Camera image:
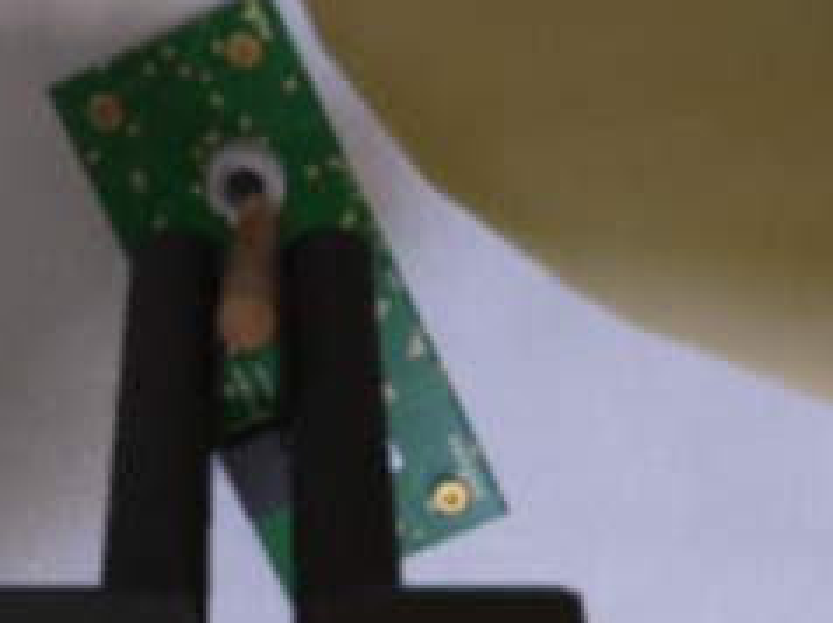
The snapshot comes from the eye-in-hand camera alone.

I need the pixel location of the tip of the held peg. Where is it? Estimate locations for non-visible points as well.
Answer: [258, 213]
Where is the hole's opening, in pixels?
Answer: [245, 189]
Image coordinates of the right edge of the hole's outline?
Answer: [266, 189]
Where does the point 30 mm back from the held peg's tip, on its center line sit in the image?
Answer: [249, 299]
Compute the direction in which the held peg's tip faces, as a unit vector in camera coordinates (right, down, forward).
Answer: [0.03, -0.09, 1.00]
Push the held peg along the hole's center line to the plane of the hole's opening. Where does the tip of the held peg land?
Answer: [258, 206]
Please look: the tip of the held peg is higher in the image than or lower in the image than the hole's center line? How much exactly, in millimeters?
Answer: lower, 2 mm
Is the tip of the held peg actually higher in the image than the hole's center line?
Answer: no
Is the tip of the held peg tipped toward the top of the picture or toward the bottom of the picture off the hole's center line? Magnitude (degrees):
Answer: up, 1 degree
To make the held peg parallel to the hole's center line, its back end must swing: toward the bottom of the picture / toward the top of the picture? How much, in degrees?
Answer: up, 1 degree
